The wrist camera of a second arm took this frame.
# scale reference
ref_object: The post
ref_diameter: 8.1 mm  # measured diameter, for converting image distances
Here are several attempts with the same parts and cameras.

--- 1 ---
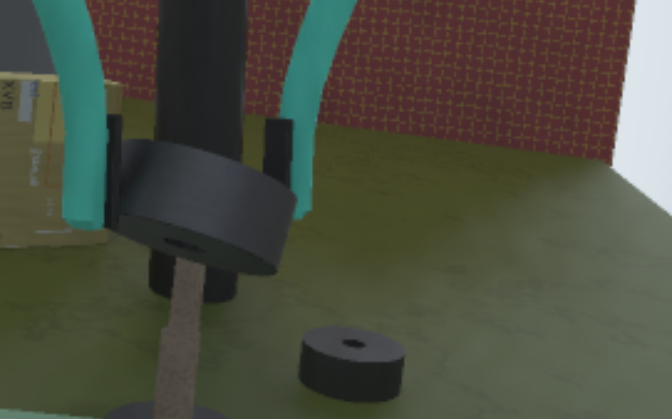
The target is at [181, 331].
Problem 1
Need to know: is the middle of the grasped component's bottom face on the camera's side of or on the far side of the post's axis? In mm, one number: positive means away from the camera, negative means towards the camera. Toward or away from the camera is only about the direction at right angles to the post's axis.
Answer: -2.4

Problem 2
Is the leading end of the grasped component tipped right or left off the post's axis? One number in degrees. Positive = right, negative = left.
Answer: -11

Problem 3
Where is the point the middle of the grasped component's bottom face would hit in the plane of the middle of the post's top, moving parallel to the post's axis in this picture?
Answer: [174, 335]

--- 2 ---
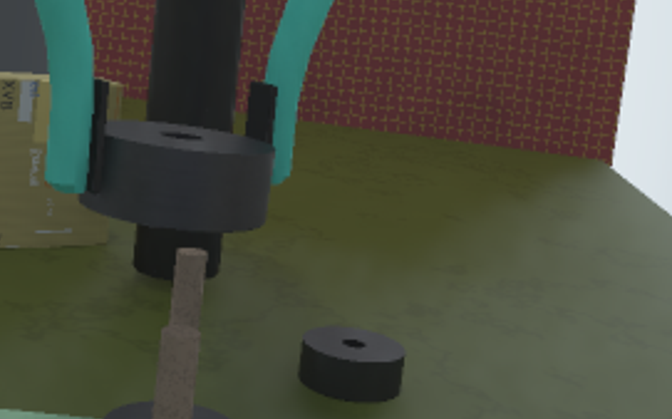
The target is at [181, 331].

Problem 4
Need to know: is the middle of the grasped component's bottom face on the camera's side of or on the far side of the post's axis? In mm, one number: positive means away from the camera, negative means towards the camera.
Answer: 2.5

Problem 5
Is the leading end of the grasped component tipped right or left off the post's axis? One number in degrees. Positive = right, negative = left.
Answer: -1

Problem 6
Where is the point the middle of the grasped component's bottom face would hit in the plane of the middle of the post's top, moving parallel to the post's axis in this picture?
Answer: [159, 325]

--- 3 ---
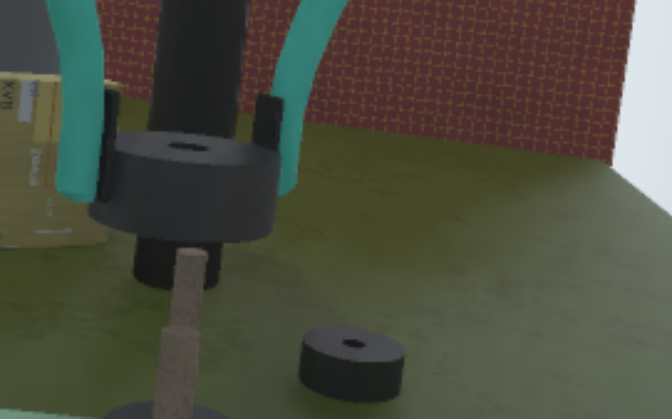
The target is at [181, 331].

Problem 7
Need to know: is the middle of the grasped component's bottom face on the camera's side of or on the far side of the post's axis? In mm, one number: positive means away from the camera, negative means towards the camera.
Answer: 4.5

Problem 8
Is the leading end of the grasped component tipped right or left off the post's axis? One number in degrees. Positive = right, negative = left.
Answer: 0

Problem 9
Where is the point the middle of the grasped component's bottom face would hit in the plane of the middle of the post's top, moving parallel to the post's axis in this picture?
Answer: [169, 323]

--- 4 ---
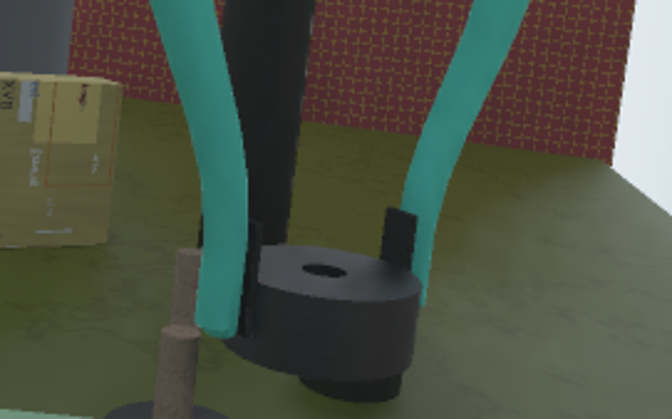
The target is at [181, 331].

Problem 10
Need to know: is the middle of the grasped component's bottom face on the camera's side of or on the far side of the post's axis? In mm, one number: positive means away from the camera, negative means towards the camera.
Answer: -4.4

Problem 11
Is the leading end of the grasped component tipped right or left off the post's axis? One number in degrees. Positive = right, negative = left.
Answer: 0

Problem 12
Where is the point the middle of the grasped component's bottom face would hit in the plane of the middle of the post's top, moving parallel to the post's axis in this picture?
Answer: [313, 355]

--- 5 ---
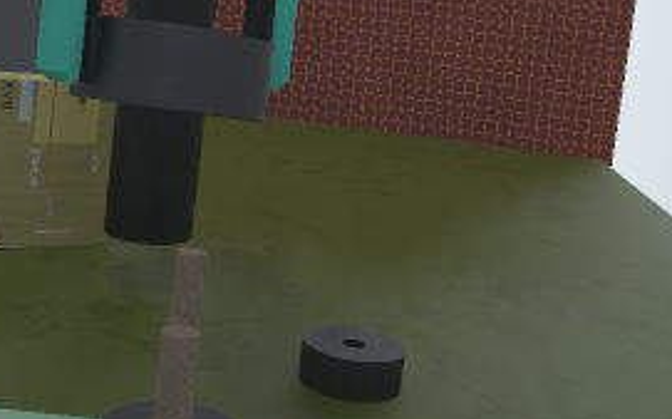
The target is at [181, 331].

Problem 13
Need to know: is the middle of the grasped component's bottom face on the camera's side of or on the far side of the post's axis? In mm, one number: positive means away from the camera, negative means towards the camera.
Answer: -5.0

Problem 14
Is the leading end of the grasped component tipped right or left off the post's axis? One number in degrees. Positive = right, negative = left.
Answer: -2

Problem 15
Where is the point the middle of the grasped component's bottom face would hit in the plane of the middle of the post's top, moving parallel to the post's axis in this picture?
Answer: [142, 336]
